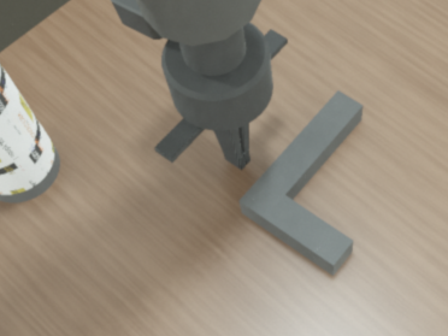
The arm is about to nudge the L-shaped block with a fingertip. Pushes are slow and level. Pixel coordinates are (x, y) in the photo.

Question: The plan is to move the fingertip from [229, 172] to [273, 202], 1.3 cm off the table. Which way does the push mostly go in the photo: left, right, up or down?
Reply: right

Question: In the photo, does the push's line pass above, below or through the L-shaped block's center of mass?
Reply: Below it

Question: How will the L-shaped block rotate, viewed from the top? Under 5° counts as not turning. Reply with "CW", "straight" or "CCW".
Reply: CCW
